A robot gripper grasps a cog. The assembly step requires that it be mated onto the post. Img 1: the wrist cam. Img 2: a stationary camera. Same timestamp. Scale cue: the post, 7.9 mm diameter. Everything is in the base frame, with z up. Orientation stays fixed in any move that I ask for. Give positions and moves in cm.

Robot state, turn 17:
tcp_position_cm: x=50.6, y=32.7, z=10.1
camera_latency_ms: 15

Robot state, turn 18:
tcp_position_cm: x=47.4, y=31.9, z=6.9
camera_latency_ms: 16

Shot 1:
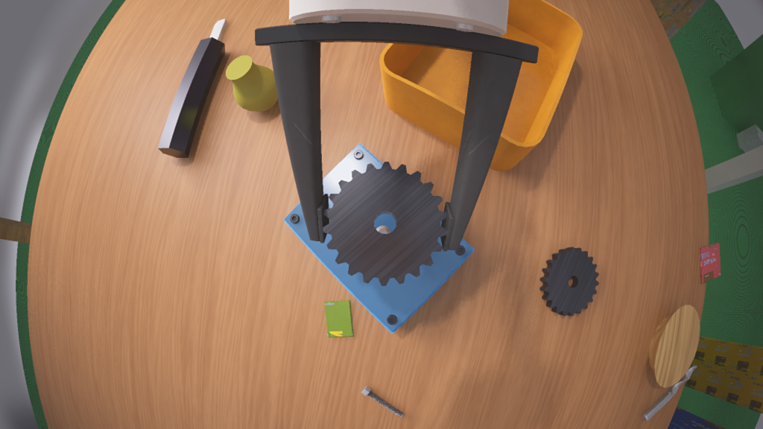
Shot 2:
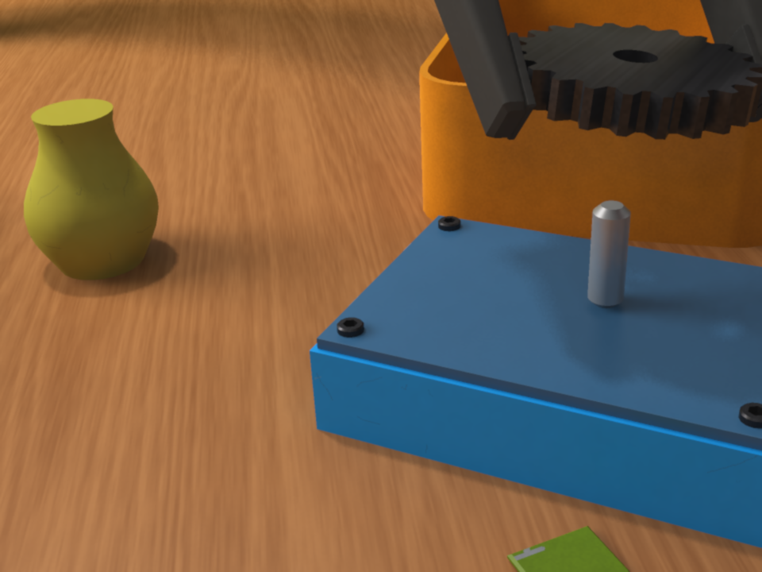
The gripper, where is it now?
x=47.4, y=31.9, z=6.9
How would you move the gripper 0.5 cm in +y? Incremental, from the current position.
x=0.0, y=0.5, z=0.0
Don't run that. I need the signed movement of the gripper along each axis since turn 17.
x=-3.2, y=-0.8, z=-3.2
